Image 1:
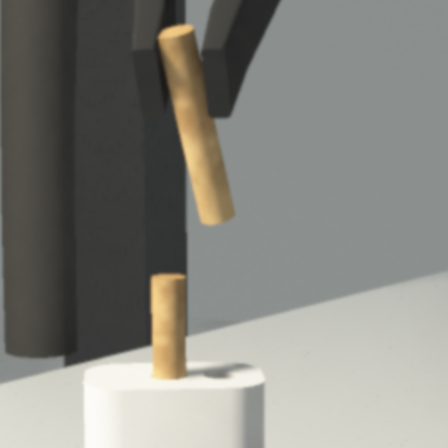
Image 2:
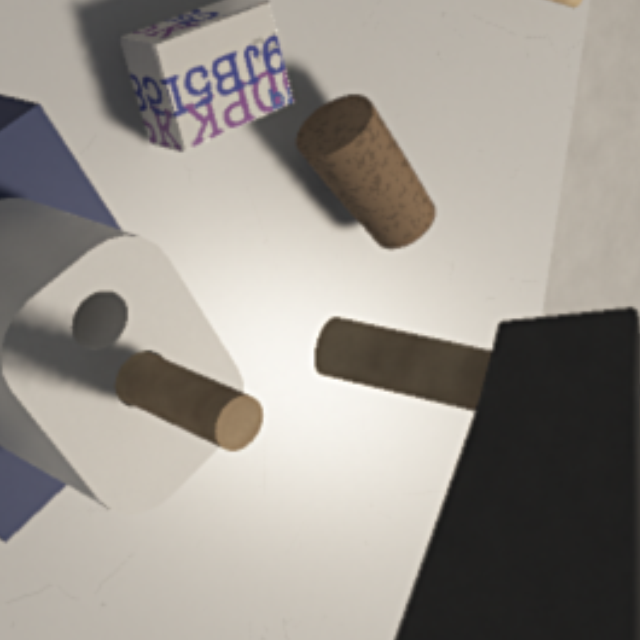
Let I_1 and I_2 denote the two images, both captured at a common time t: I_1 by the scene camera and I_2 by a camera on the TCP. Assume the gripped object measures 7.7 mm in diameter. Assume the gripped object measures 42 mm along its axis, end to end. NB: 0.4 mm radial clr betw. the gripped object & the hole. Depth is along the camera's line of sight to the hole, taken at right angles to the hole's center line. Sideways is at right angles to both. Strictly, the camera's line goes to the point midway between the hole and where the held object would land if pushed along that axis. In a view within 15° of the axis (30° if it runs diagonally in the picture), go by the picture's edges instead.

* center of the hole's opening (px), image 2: [100, 320]
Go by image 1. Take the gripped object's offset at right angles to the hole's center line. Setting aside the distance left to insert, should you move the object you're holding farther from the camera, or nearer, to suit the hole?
Farther
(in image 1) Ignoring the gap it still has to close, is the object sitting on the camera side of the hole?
Yes
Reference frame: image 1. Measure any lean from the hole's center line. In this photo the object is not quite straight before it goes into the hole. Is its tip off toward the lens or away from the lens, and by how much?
Away from the lens, 17°
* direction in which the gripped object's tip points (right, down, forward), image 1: [0.21, 0.86, 0.47]
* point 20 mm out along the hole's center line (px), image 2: [184, 355]
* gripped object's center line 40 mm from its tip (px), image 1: [177, 40]
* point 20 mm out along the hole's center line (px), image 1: [221, 290]
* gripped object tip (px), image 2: [329, 345]
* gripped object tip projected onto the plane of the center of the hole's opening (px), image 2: [158, 283]
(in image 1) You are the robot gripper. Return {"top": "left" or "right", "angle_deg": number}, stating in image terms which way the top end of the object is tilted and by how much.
{"top": "left", "angle_deg": 12}
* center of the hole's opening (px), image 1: [221, 375]
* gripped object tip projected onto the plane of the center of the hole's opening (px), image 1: [218, 384]
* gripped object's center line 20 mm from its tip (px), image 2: [473, 378]
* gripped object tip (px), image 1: [218, 216]
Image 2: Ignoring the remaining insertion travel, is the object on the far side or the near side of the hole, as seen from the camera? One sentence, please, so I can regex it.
It is on the far side.
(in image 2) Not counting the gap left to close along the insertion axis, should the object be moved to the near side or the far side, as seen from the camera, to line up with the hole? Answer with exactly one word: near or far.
near
